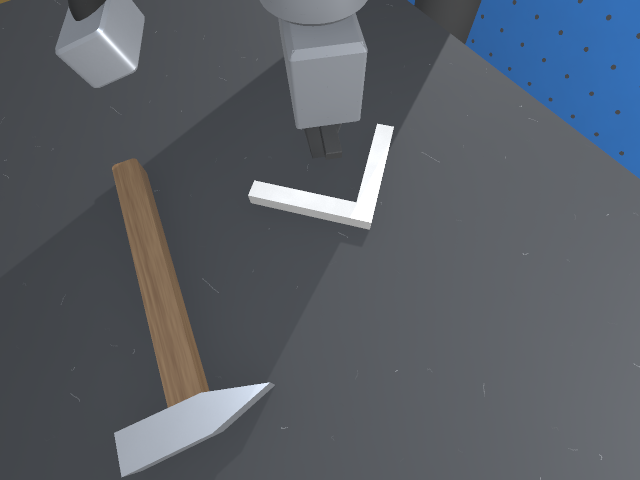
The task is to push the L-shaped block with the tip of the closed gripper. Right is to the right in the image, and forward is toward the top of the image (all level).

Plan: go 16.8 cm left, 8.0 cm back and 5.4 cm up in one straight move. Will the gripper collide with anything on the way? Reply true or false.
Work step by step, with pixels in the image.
Path of the gripper's tip: (319, 154) to (58, 202)
Height above the table: 0.7 cm to 6.1 cm
Nothing is in the way.
Answer: false
